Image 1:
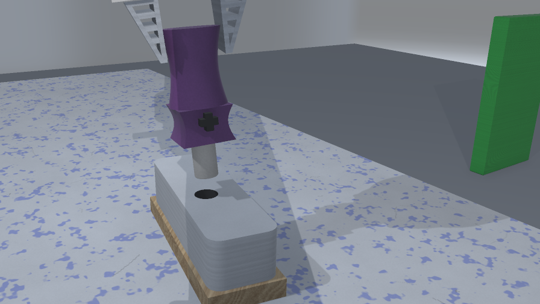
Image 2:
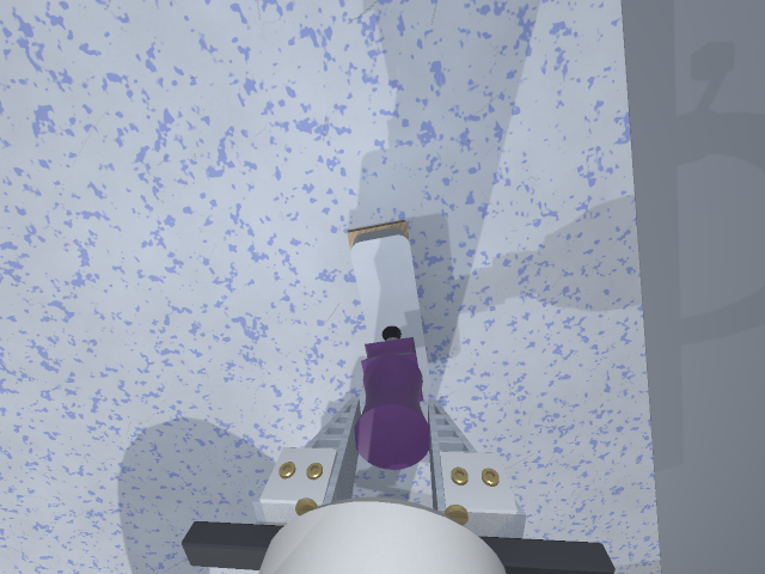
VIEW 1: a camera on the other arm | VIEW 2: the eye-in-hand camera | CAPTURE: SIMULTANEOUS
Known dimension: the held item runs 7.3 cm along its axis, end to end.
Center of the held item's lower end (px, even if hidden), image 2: (393, 346)
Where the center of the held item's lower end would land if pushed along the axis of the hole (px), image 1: (207, 195)
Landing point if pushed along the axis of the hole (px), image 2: (391, 336)
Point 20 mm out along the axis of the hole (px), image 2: (394, 351)

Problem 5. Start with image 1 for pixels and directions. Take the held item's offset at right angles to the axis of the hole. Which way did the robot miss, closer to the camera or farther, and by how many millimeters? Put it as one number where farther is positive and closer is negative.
-1.7 mm

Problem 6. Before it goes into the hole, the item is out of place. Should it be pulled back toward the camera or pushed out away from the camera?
Pushed out
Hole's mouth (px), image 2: (391, 334)
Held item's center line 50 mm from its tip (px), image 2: (392, 398)
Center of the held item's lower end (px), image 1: (206, 175)
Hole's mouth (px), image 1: (206, 194)

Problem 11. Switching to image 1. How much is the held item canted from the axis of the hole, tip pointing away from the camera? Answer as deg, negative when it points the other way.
-4

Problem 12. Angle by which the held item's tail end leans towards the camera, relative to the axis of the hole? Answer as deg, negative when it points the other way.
-4
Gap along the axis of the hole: 11.0 mm
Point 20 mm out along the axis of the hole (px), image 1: (205, 157)
